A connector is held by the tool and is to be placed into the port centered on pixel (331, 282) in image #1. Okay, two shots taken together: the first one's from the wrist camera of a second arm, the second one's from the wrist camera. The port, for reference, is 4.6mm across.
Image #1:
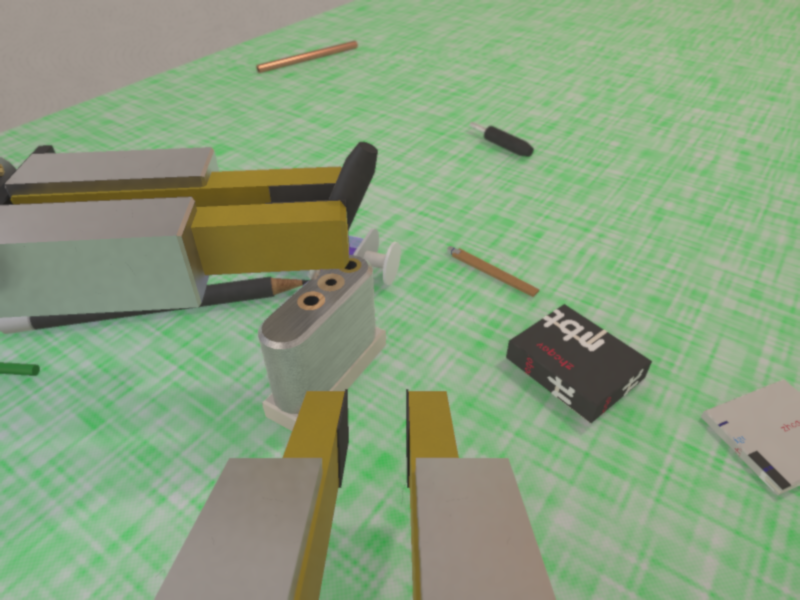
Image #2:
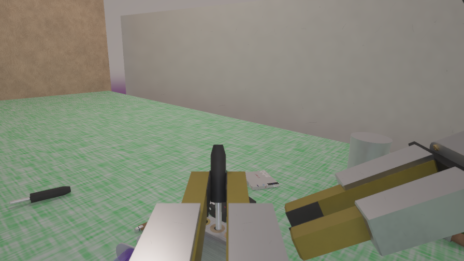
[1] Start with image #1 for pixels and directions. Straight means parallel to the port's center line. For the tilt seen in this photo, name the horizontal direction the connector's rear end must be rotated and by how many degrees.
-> Left, 25°

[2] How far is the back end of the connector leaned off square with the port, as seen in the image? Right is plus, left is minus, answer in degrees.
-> 25°

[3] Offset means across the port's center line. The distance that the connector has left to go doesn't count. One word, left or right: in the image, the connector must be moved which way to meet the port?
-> right

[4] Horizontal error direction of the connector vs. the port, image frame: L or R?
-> L

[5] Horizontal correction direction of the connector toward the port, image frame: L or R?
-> R
